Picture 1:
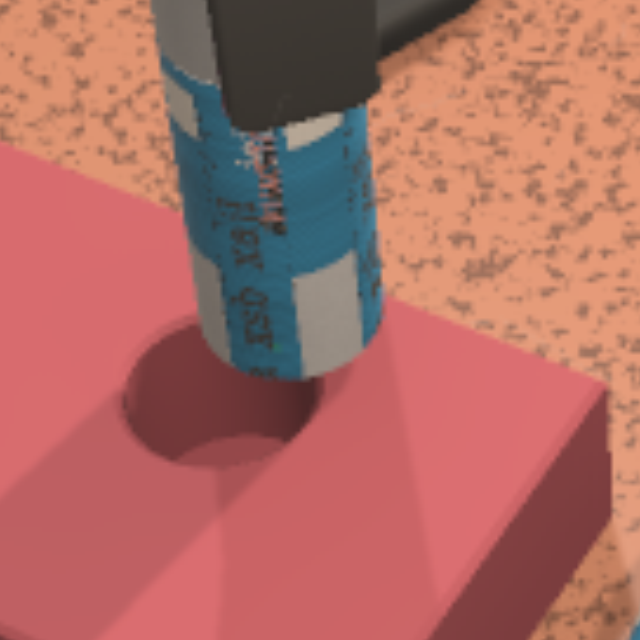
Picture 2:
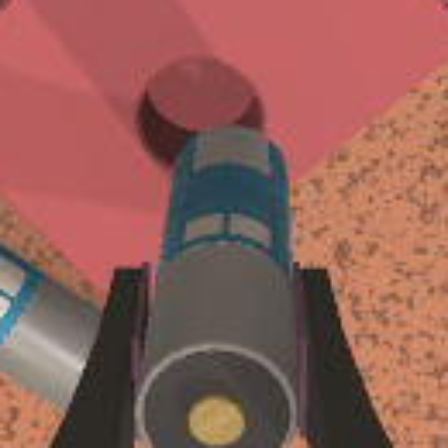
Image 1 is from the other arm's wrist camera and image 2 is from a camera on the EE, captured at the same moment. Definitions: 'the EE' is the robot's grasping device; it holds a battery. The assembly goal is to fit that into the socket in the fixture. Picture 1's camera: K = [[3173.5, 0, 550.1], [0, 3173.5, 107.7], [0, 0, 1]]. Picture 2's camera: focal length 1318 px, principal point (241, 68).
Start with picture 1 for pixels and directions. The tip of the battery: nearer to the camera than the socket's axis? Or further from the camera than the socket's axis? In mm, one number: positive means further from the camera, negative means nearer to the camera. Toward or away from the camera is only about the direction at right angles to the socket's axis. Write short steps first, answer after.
Picture 1: leading end at (292, 311), socket at (220, 386)
Picture 2: leading end at (230, 178), socket at (200, 119)
Let g be the gap along the axis, d the offset away from picture 1's camera, and s the offset to the right in picture 1
s ≈ 8.1 mm
In picture 1 it looks 6.2 mm out along the axis: 0.66 g + 0.75 d - 0.01 s = 6.2
In picture 2 it looks 5.1 mm across the axis (right is positive): 0.99 d - 0.12 s = 5.1
Solving: g = 2.5 mm, d = 6.1 mm
=> 6.1
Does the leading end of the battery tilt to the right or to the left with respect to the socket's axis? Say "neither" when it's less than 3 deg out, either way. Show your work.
Leading end at (292, 311)
20 mm back along its center line: (275, 172)
If it were straight, that would be at (273, 168)
The difference has a component of 1.0 px to the right
At about 10.62 px/mm, that's 1.0 / 10.62 = 0.1 mm
Its back end leans asin(0.1 / 20) = 0° that way
=> neither
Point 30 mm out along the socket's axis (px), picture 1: (185, 170)
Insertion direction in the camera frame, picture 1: [0.03, 0.72, 0.69]
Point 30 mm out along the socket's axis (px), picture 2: (197, 199)
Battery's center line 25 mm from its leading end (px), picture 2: (226, 250)
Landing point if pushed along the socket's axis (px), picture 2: (230, 171)
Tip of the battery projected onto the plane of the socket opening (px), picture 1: (294, 328)
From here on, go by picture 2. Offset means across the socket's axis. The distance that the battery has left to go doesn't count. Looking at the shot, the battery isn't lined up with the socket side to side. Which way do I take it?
Left
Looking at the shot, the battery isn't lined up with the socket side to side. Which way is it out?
Right
